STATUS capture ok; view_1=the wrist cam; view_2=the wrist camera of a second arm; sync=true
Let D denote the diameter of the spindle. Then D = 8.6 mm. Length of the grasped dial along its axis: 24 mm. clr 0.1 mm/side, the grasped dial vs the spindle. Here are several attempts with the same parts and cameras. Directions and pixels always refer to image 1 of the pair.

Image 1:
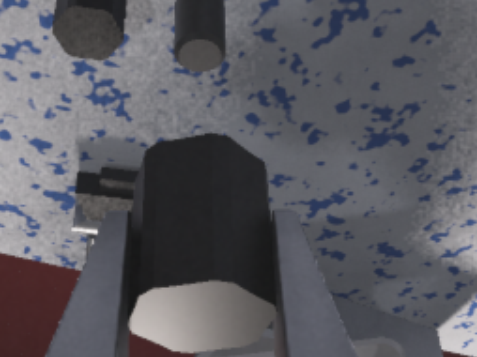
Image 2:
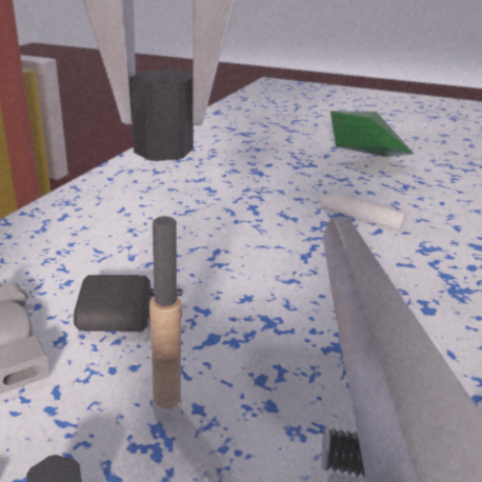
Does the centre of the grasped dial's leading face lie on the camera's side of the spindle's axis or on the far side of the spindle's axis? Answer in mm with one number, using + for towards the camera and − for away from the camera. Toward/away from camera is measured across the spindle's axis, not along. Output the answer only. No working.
0.1
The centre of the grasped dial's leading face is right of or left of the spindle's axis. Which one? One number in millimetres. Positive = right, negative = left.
0.0
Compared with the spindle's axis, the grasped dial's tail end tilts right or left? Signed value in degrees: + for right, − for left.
0
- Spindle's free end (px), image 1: (200, 56)

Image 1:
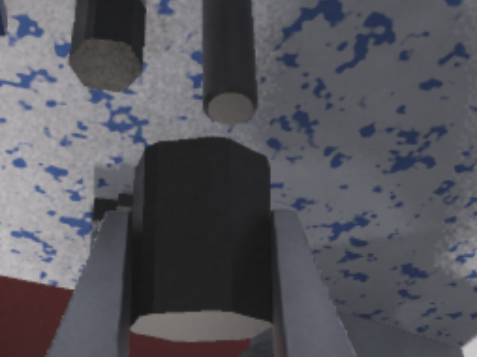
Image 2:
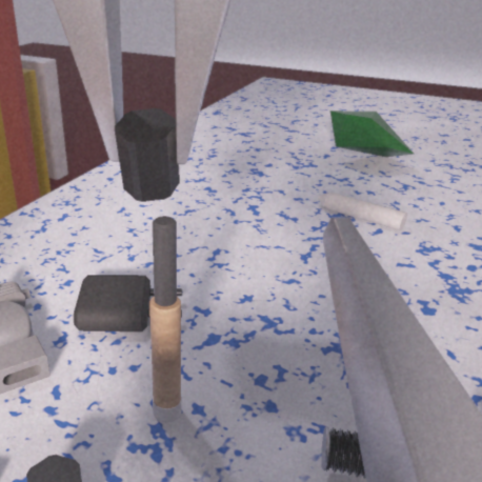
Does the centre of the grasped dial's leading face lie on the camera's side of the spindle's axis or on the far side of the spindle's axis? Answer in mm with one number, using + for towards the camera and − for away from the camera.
1.8
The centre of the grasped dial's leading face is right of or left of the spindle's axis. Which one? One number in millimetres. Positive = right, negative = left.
-4.4
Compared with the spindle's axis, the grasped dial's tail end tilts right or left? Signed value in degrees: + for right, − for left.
-1
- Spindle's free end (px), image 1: (230, 109)

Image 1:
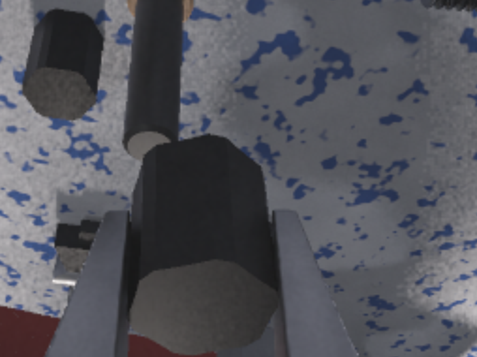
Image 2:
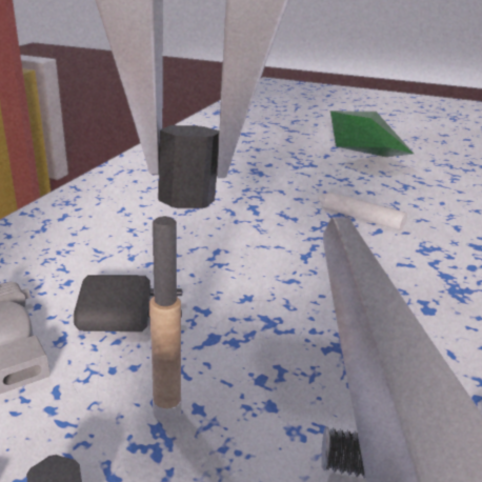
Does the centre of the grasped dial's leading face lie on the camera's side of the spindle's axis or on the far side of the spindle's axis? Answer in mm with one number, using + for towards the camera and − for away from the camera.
1.0
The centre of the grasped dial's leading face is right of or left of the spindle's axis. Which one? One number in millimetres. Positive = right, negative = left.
7.4
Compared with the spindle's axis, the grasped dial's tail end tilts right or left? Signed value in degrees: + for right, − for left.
2
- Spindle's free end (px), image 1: (150, 147)

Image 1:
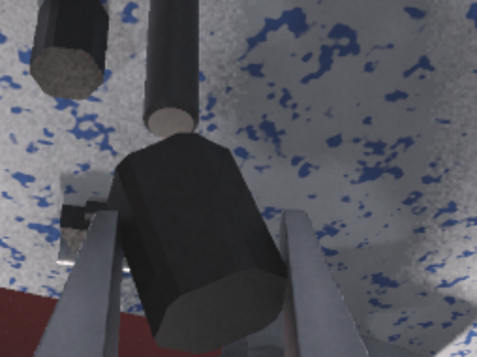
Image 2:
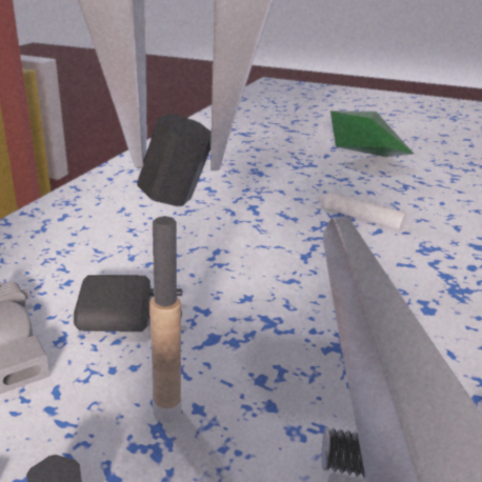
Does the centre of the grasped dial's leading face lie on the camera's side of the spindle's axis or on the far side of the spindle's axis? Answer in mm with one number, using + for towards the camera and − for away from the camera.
0.1
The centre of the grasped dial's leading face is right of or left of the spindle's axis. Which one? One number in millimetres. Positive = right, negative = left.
0.0
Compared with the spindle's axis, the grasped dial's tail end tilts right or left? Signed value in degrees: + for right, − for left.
19
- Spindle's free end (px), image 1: (171, 124)
